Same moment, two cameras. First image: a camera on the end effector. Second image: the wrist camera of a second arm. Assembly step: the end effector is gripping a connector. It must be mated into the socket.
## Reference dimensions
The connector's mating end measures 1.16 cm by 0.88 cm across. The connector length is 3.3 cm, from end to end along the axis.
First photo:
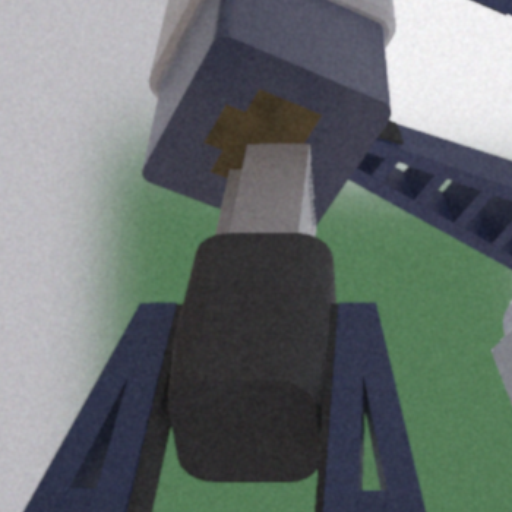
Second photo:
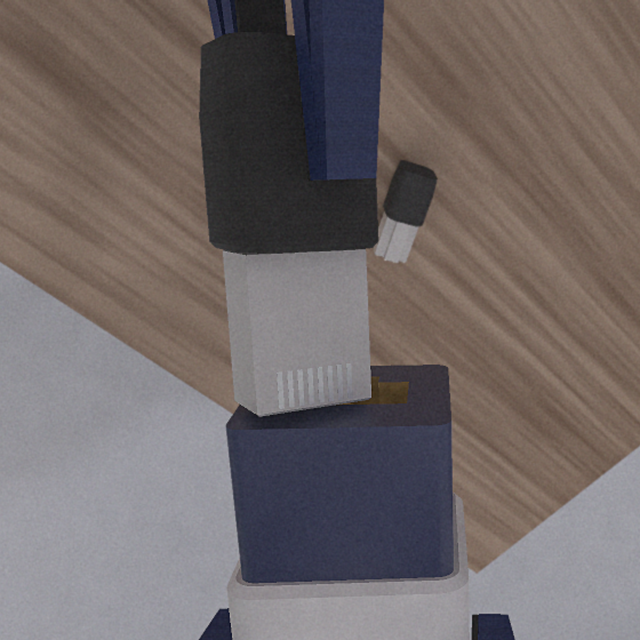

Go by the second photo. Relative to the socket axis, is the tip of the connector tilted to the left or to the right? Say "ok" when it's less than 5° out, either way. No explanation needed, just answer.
ok
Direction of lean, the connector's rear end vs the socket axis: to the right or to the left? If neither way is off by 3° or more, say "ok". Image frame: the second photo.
ok
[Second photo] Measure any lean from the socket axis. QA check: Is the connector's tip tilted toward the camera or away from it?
The tip is tilted 4° toward the camera.
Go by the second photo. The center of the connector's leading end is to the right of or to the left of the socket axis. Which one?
Left
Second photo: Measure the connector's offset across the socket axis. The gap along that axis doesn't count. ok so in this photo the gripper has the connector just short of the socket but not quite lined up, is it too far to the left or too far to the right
too far to the left
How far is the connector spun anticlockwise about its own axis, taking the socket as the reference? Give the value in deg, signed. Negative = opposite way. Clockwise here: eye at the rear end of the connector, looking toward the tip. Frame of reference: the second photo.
31
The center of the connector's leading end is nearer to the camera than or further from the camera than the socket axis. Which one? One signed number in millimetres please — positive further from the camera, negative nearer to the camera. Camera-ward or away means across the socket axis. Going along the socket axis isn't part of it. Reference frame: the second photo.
-3.5
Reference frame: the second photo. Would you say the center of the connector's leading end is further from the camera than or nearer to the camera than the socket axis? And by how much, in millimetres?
3.5 mm nearer
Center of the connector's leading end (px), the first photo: (282, 186)
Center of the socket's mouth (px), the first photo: (265, 143)
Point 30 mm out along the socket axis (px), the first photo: (249, 368)
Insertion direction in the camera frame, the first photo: [-0.04, -0.54, 0.84]
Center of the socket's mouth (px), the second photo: (348, 393)
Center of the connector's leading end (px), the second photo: (303, 401)
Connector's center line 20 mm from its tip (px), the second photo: (291, 192)
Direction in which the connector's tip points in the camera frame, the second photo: [0.00, 0.97, 0.25]
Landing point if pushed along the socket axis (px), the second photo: (304, 406)
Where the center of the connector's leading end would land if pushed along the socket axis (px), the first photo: (282, 182)
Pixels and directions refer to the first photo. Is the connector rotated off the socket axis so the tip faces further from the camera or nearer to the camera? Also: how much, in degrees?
2° further
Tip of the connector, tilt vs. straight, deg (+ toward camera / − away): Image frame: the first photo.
-2°
